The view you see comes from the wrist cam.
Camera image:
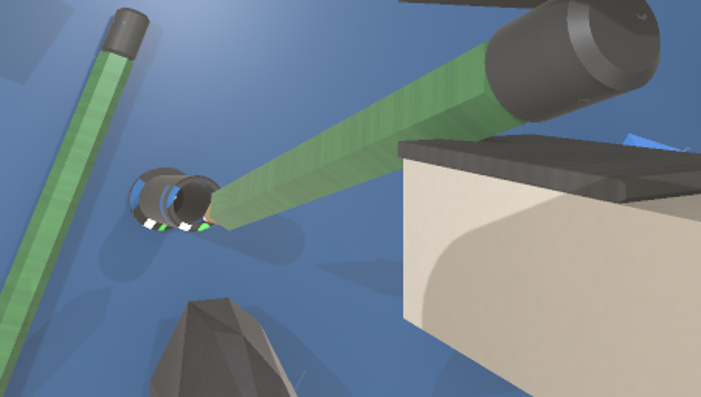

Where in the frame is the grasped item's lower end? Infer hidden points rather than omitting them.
(205, 218)

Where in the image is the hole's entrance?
(196, 203)

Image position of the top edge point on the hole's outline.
(197, 181)

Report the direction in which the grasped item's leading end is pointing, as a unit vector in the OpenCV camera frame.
[-0.50, 0.27, 0.82]

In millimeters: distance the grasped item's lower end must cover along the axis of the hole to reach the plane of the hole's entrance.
Unclear when looking along the axis: probably 8 to 26 mm. A look from the side would help.

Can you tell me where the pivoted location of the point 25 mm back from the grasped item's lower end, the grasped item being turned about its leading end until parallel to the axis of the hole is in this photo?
(240, 225)

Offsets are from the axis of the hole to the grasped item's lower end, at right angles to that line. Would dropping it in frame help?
No

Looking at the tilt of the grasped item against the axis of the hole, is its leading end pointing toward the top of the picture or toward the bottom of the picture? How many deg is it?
9 degrees down

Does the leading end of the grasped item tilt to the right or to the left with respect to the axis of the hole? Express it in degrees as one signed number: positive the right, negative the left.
0
